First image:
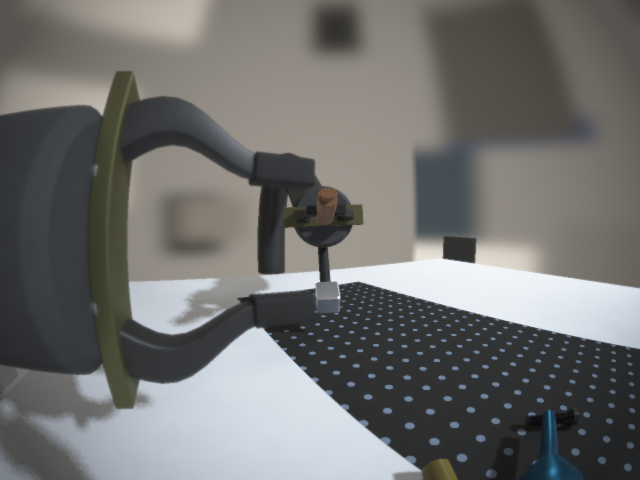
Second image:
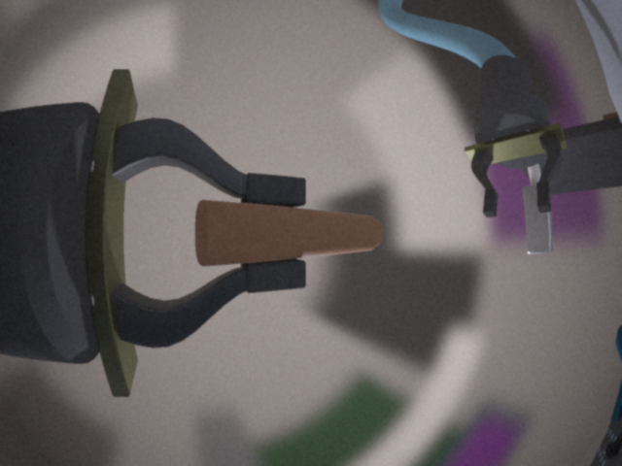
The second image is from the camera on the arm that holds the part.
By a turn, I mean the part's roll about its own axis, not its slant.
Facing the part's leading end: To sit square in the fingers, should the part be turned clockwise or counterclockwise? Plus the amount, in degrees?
Clockwise, 2 deg
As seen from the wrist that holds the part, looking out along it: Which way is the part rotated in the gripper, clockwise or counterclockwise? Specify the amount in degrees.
Clockwise, 2 deg
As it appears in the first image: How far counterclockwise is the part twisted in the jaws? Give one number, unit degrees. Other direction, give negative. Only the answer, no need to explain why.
2
